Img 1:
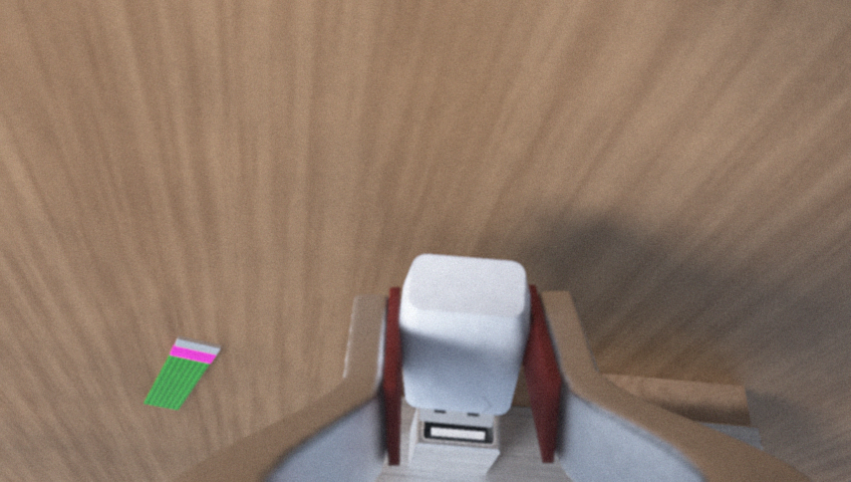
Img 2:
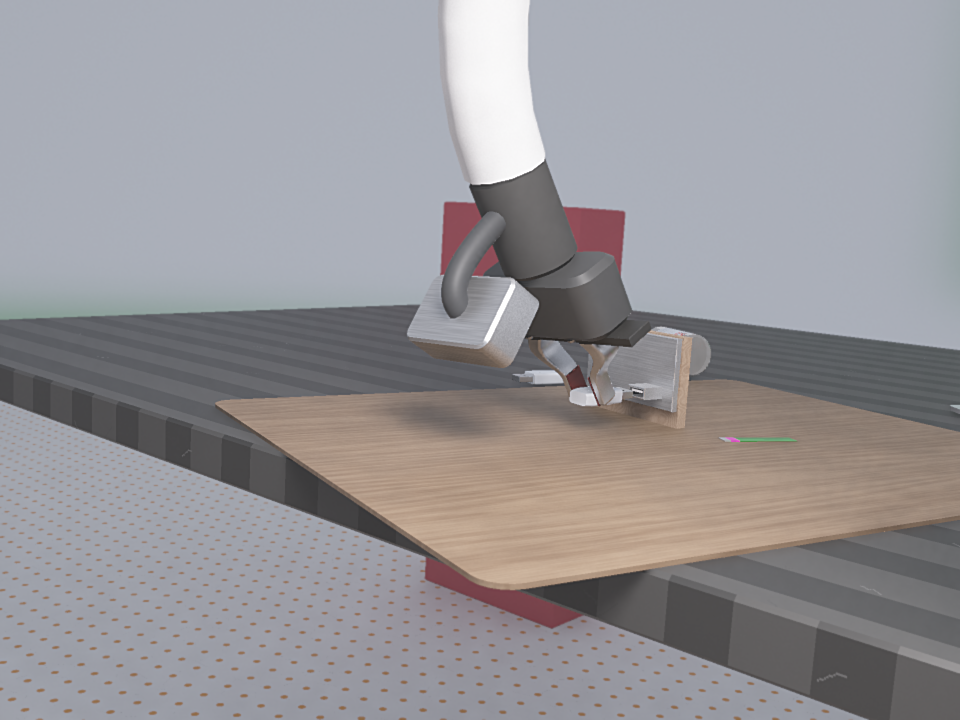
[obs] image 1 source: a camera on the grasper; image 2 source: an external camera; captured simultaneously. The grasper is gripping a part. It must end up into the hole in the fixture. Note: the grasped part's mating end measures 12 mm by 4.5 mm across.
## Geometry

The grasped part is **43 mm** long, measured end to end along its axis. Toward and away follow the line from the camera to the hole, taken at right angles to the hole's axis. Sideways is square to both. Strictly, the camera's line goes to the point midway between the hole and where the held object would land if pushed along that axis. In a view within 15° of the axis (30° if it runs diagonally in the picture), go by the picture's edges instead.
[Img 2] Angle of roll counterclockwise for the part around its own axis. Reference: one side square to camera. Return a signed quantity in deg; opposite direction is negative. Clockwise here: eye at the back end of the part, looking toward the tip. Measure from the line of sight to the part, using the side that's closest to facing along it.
-18

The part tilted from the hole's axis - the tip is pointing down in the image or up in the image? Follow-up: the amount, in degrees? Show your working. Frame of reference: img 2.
Tip at [625, 392]
30 mm back along its center line: [593, 396]
If it were straight, that would be at [589, 394]
The difference has a component of 1.7 px down in the image
At about 1.65 px/mm, that's 1.7 / 1.65 = 1.0 mm
Its back end leans asin(1.0 / 30) = 2° that way, so its tip points up in the image
Answer: Up, 2 degrees

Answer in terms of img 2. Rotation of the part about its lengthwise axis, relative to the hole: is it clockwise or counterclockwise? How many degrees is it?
Clockwise, 3 degrees

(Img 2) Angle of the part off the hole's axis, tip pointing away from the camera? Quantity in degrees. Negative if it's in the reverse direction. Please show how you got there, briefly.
Tip at [625, 392]
30 mm back along its center line: [593, 396]
If it were straight, that would be at [589, 394]
The difference has a component of 3.6 px closer to the camera
At about 1.08 px/mm, that's 3.6 / 1.08 = 3.3 mm
Its back end leans asin(3.3 / 30) = 6° that way, so its tip points farther from the camera
Answer: 6

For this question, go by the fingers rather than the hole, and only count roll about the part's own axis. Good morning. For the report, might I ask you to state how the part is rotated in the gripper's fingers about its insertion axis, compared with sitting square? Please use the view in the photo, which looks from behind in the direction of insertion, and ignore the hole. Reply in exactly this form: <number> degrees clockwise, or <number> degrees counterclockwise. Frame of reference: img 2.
7 degrees clockwise

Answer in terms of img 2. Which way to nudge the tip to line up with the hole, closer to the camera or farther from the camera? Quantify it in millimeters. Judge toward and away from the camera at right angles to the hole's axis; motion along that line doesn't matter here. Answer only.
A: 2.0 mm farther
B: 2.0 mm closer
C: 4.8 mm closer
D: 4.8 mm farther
A

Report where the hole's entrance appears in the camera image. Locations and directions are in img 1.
[458, 427]

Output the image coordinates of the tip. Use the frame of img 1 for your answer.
[456, 411]

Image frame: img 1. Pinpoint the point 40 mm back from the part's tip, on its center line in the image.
[466, 298]

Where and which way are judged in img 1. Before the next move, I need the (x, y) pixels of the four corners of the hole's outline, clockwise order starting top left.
[424, 410], [493, 416], [493, 444], [423, 438]

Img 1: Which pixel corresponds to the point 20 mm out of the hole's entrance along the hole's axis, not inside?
[477, 388]

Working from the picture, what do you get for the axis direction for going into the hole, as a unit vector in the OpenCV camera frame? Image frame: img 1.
[-0.11, 0.52, 0.85]

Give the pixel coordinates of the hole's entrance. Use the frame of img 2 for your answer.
[636, 392]

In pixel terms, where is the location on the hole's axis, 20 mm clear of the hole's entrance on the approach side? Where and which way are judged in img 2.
[612, 393]

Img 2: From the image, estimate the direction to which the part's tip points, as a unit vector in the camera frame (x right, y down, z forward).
[0.75, -0.06, 0.66]

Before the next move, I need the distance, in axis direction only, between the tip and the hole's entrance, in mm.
10.6 mm

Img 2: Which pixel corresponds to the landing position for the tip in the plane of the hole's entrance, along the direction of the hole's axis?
[638, 391]

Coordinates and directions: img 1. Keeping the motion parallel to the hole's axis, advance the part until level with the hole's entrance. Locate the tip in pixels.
[448, 430]
